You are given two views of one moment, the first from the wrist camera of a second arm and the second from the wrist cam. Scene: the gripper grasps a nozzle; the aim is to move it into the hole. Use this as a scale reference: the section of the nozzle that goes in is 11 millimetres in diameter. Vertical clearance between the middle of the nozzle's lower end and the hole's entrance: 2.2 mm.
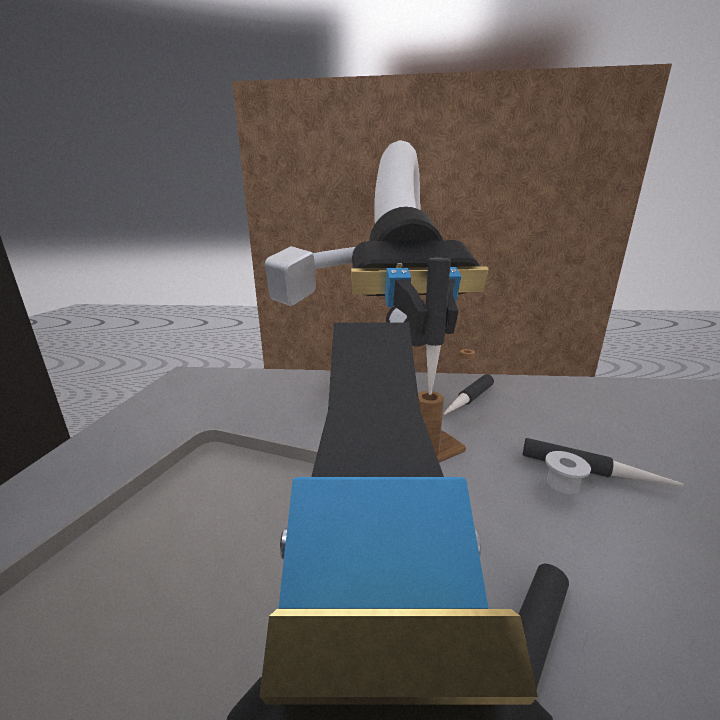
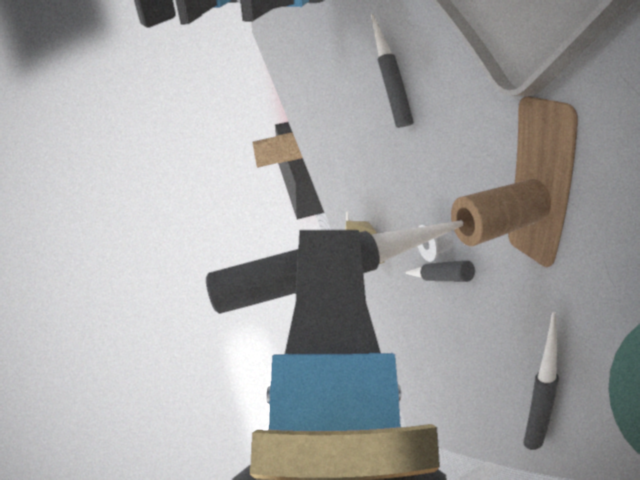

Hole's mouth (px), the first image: (429, 396)
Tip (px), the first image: (430, 394)
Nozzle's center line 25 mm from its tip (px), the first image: (432, 363)
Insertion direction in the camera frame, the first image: [0.01, 0.93, 0.36]
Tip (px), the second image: (461, 223)
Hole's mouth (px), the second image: (465, 221)
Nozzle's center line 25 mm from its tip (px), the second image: (410, 238)
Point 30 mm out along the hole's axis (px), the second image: (404, 240)
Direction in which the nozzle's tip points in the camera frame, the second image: [0.95, -0.25, 0.18]
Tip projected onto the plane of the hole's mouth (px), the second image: (465, 221)
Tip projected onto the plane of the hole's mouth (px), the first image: (429, 396)
